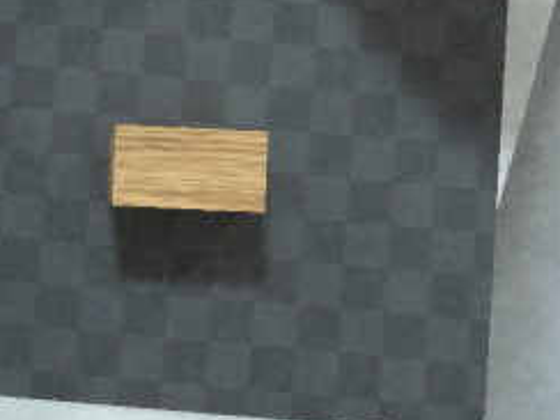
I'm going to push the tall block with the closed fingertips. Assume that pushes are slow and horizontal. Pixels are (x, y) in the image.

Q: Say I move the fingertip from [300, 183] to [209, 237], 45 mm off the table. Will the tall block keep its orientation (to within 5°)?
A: No
